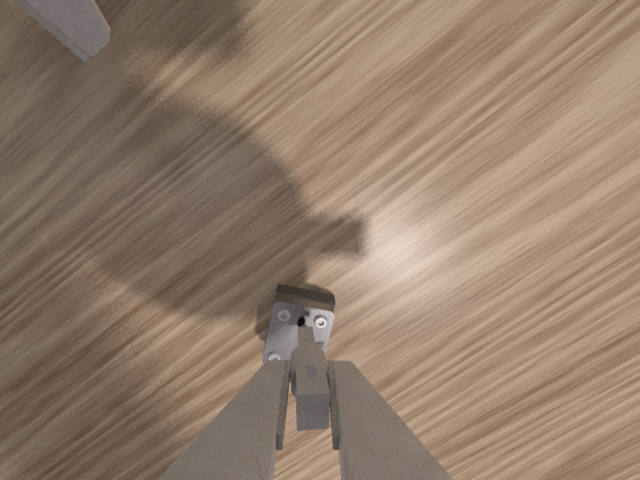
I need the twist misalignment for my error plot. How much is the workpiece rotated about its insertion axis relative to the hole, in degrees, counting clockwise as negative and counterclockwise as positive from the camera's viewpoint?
11°
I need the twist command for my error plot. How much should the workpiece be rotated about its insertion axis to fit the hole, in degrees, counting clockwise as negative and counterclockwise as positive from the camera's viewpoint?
-11°
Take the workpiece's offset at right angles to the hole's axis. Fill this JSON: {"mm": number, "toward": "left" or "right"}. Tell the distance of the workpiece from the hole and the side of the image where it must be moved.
{"mm": 1.4, "toward": "left"}
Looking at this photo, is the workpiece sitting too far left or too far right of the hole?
It's sitting too far right.
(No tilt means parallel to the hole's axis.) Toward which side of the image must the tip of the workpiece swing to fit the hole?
Right
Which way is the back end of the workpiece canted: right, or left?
It's canted right.
